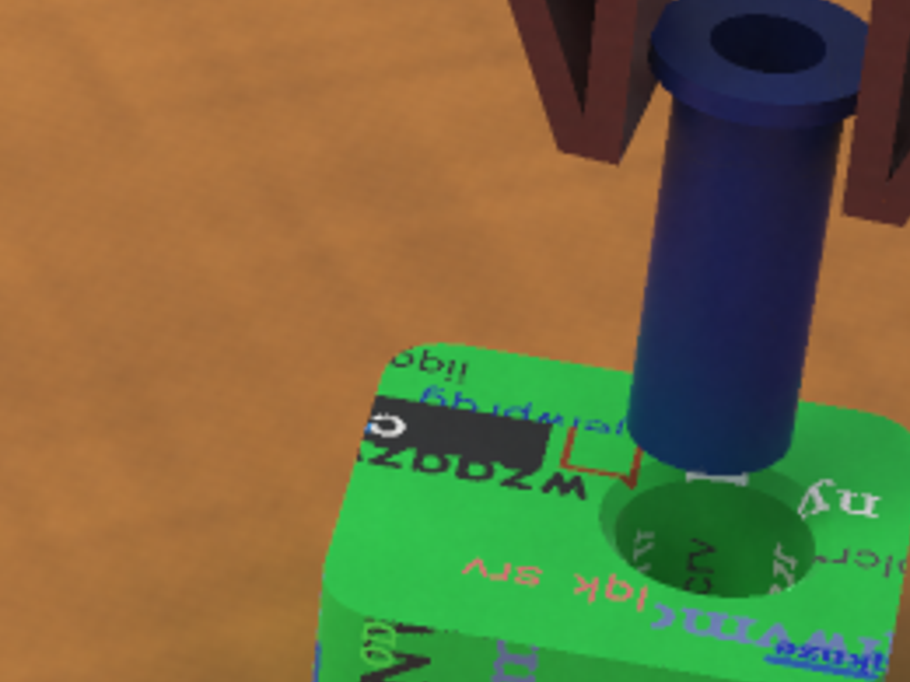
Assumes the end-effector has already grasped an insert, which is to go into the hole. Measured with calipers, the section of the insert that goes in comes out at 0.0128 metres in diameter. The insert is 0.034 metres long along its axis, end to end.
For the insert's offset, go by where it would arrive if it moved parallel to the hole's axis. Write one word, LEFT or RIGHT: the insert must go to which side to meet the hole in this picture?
RIGHT
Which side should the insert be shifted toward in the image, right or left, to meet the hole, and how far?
Right, 1.7 mm
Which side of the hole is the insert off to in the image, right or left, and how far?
Left, 1.7 mm
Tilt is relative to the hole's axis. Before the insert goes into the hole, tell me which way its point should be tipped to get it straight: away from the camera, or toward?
Away
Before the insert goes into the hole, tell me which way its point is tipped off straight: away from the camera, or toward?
Toward
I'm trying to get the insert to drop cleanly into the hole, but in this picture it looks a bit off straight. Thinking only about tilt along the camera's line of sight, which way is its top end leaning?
Away from the camera
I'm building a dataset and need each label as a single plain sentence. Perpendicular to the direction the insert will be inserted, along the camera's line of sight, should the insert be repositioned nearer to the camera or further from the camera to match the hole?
It should be repositioned nearer to the camera.
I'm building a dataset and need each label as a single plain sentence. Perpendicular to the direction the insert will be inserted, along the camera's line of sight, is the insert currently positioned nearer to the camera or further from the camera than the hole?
It is positioned further from the camera.
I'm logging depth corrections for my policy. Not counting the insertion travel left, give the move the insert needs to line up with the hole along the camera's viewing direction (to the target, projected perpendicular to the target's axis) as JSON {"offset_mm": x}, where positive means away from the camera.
{"offset_mm": -6.0}
